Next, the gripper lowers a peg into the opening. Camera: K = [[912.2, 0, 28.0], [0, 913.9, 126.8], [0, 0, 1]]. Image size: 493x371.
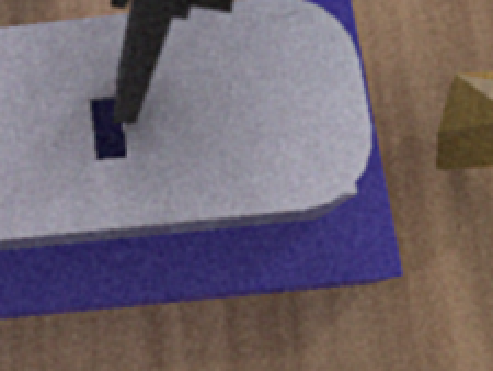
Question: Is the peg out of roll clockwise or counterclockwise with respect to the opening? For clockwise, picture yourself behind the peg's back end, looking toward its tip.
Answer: clockwise
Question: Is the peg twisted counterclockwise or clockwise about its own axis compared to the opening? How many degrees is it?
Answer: 11.0° clockwise
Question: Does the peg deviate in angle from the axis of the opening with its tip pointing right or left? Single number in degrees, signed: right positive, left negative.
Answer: -2.8
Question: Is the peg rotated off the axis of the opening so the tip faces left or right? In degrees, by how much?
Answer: 2.8° left
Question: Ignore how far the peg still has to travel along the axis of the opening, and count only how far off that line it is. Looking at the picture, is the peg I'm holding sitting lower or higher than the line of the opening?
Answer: higher
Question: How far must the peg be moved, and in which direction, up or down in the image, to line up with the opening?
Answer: 5.0 mm down
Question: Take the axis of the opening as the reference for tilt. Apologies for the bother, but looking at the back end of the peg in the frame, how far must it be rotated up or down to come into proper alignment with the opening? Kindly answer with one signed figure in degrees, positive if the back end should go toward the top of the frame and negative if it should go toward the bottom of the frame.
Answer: +1.7°
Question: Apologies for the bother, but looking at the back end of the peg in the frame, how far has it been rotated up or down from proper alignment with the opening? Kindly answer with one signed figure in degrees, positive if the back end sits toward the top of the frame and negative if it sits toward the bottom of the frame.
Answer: -1.7°
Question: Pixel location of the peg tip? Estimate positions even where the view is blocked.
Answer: [126, 96]
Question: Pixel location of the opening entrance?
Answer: [108, 127]
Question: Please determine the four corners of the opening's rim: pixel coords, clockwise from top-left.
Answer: [90, 98], [120, 94], [127, 156], [96, 160]
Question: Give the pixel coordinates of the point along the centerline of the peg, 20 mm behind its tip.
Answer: [135, 63]
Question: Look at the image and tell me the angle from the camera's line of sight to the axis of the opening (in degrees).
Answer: 13.9
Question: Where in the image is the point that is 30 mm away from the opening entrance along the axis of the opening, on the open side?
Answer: [108, 73]
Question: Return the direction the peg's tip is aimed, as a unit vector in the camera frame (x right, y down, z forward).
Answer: [0.04, 0.21, 0.98]
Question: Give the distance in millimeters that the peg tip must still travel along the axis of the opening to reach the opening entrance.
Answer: Unclear when looking along the axis: roughly 0 to 13 mm. A side view would settle it.
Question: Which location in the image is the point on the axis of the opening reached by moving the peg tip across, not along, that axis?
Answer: [108, 126]
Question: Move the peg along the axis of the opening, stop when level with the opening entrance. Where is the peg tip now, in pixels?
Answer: [126, 98]
